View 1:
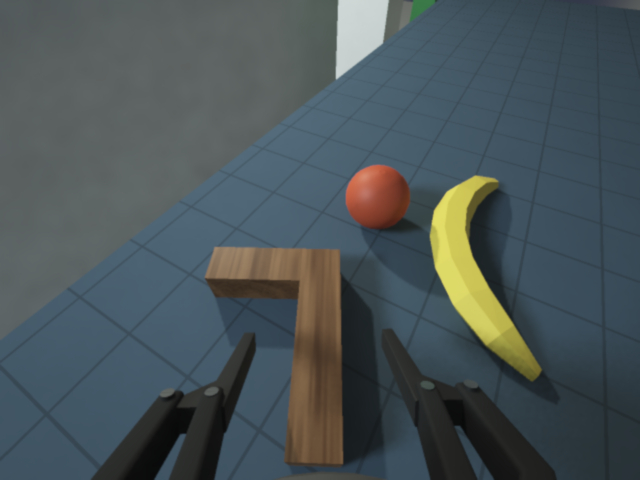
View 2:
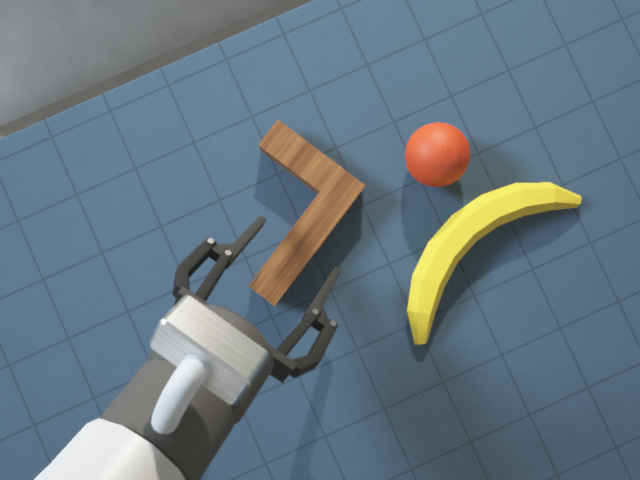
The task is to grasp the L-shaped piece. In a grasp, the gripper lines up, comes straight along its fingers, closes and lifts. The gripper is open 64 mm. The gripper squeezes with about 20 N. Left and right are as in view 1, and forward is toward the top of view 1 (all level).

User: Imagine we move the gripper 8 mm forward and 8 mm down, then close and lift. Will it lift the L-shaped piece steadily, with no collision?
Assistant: No

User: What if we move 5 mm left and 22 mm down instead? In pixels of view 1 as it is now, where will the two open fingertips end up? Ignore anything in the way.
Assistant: (253, 356) and (366, 353)

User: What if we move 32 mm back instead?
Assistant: (245, 414) and (391, 409)

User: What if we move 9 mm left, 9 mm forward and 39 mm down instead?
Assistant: (254, 351) and (355, 348)

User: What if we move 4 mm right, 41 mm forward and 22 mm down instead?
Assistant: (276, 293) and (374, 290)

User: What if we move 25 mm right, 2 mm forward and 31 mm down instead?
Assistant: (307, 358) and (415, 355)

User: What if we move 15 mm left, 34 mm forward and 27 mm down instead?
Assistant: (247, 306) and (345, 303)

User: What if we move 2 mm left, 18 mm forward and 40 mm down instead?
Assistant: (266, 336) and (365, 334)

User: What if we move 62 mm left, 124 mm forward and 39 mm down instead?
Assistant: (211, 219) and (285, 217)
